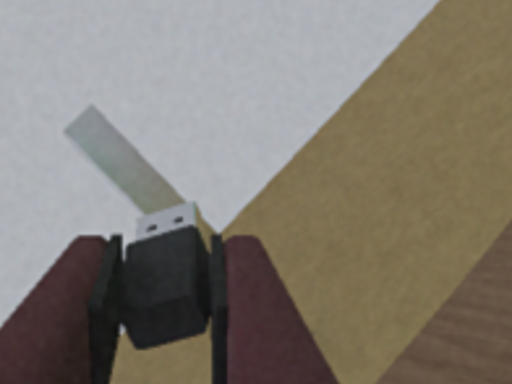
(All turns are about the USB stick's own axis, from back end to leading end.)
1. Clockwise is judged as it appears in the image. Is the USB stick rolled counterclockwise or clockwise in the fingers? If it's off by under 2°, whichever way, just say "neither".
Counterclockwise
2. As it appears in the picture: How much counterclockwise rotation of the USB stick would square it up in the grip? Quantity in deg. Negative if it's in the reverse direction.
-20
